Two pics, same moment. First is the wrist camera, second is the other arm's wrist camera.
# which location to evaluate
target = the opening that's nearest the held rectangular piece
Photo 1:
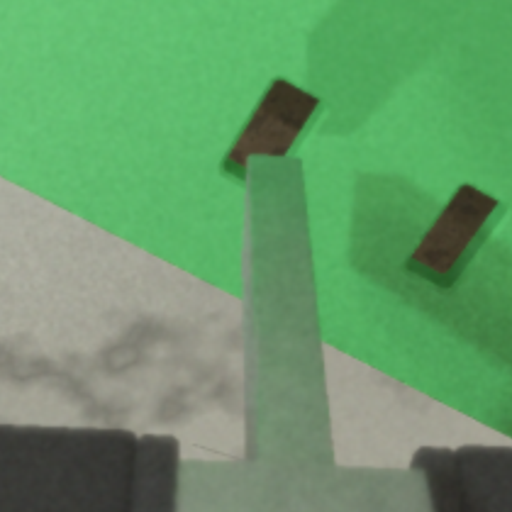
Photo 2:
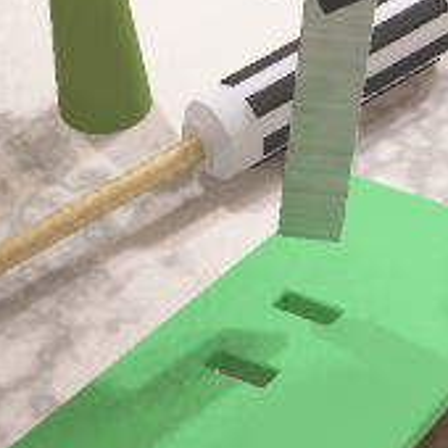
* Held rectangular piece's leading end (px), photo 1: (271, 208)
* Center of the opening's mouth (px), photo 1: (273, 138)
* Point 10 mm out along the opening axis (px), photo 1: (273, 187)
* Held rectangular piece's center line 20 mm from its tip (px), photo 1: (278, 326)
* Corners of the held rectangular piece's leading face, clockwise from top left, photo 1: (248, 153), (302, 156), (293, 261), (241, 258)
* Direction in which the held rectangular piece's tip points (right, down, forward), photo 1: [-0.04, -0.53, 0.85]
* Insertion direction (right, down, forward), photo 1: [-0.01, -0.55, 0.83]
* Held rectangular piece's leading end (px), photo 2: (309, 232)
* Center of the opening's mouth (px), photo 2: (306, 307)
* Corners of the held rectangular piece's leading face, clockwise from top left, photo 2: (278, 221), (341, 228), (340, 243), (276, 236)
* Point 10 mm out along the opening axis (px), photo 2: (312, 248)
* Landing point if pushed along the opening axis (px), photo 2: (301, 306)
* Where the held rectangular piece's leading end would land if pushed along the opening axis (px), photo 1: (270, 146)
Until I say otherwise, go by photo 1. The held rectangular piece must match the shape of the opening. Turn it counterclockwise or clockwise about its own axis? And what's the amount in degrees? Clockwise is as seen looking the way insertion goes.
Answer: 27 degrees clockwise
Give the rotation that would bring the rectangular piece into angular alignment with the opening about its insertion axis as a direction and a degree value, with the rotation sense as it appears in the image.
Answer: clockwise 27 deg
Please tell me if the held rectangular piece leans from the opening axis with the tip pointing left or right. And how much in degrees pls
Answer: 1 degree left
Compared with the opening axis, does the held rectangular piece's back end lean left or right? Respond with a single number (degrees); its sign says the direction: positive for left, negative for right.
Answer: -1
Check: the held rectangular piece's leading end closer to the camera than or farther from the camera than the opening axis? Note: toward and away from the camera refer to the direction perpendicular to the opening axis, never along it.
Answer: Farther
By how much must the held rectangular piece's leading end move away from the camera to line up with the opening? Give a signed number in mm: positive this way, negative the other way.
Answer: -0.7
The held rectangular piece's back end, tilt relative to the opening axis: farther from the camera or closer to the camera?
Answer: Closer
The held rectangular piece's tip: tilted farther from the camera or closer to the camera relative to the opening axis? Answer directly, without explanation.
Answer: Farther
